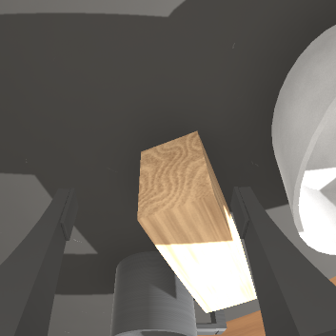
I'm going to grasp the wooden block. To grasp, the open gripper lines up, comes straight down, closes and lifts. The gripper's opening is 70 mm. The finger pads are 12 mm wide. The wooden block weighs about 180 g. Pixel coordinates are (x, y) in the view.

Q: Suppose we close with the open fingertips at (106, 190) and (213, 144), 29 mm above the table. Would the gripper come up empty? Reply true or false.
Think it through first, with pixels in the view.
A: Way in: clear.
The fingers overlap it by 34 mm from their tips.
Width at the pads: 39 mm
Once gripped, the pads press on it head-on.
Weight: about 180 g
Center of mass: (203, 232), 59 mm horizontally from the middle of where it's gripped
The pads can hold that.
Answer: false
